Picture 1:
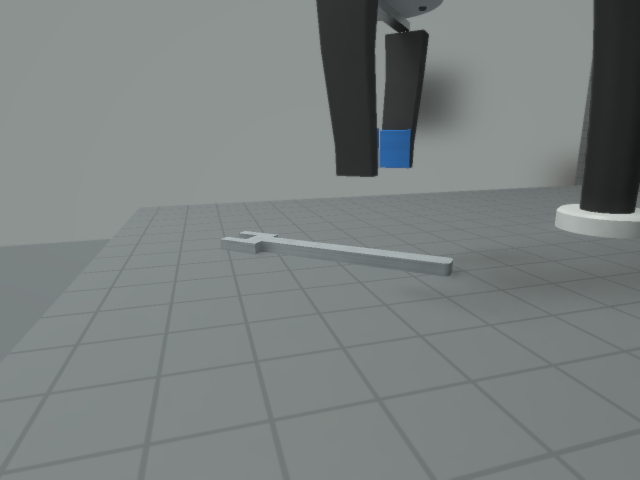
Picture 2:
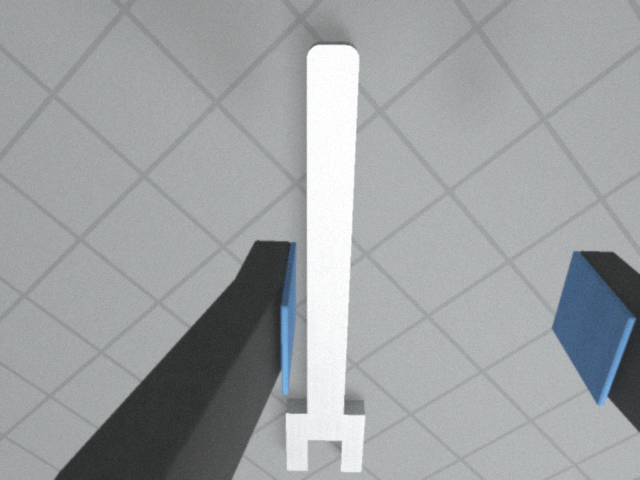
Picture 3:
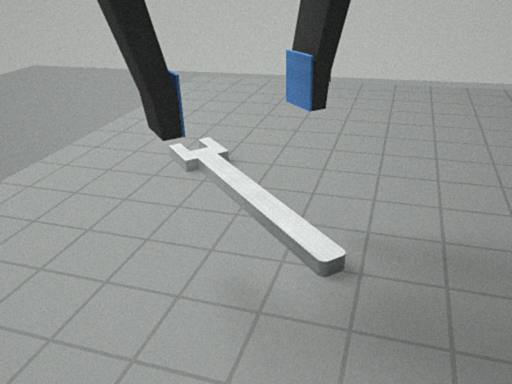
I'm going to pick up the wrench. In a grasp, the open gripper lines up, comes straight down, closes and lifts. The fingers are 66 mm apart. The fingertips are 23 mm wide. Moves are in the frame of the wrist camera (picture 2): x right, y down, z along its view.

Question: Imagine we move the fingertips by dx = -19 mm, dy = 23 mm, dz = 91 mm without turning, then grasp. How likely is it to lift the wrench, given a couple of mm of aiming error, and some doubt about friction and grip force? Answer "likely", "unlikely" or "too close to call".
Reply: likely

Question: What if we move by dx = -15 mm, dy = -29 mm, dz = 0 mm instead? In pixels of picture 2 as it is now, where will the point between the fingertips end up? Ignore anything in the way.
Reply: (370, 170)

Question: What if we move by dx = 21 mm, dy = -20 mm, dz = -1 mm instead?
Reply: (513, 207)

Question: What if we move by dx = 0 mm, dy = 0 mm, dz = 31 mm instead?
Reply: (407, 277)

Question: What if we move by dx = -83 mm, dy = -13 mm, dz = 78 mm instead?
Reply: (180, 237)

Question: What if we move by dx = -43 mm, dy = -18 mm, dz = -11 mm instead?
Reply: (251, 213)

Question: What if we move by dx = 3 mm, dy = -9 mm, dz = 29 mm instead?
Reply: (417, 249)

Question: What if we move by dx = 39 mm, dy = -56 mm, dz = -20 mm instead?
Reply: (629, 30)

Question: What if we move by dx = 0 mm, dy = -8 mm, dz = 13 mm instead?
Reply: (418, 252)
